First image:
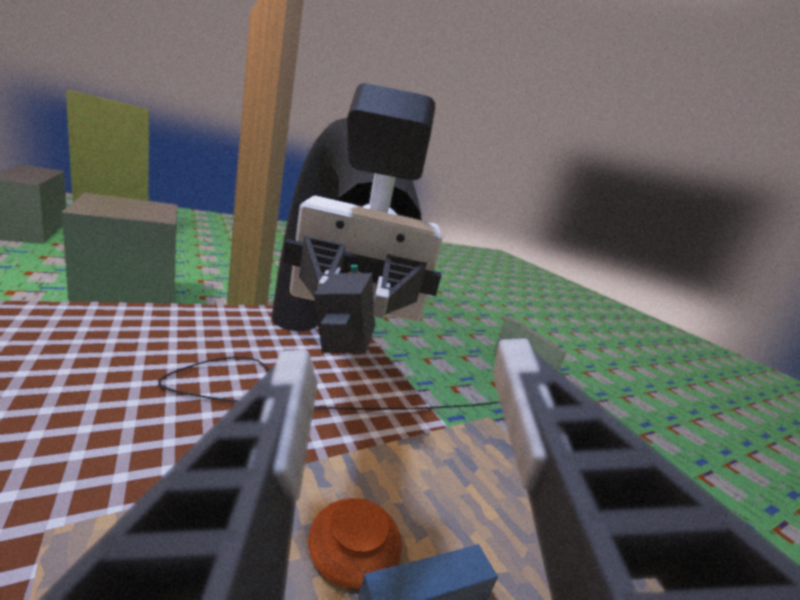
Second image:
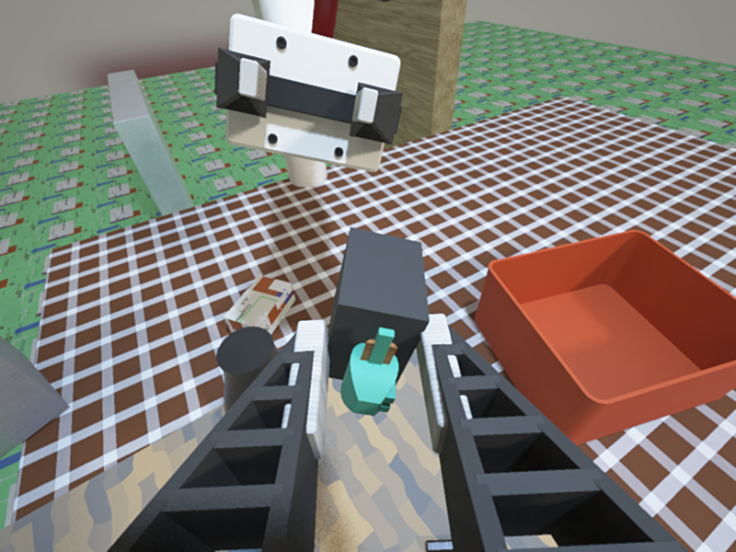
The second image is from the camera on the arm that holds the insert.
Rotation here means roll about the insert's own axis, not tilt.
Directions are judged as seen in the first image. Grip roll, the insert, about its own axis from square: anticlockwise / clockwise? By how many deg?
15.1° anticlockwise

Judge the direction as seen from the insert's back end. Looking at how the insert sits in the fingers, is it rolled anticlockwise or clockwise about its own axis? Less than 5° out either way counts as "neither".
Clockwise
